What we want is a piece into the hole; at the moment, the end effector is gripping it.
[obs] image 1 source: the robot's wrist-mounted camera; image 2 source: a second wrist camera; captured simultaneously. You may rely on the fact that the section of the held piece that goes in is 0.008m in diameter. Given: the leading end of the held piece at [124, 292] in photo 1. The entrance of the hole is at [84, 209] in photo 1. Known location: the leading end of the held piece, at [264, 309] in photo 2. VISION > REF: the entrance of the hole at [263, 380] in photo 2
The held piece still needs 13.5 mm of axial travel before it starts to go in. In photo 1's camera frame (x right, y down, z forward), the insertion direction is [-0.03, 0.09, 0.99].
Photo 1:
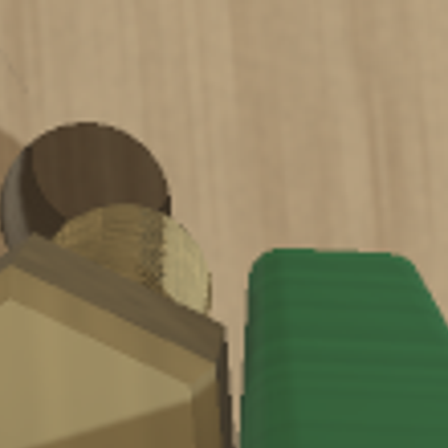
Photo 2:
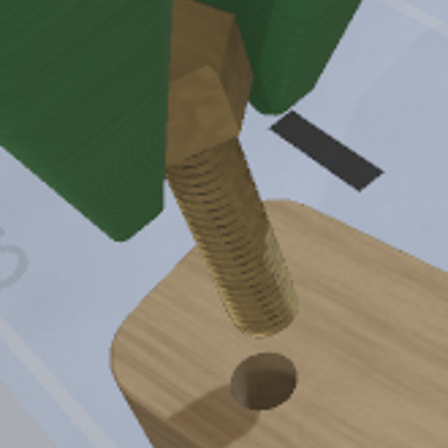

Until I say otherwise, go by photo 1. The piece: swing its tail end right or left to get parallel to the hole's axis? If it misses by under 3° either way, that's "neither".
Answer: neither
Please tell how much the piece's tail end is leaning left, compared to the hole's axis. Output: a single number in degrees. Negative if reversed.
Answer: 2
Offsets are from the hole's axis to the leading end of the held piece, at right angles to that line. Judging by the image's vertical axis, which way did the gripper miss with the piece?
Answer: Down
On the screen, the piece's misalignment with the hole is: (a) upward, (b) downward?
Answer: (b) downward
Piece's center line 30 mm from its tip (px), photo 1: [56, 434]
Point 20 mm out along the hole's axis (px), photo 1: [59, 275]
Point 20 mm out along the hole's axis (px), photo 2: [224, 281]
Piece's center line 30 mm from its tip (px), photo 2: [188, 125]
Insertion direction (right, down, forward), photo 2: [0.27, 0.60, 0.75]
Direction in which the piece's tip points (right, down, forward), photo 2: [0.29, 0.58, 0.76]
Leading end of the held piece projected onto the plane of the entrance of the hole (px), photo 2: [287, 374]
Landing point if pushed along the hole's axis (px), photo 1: [135, 246]
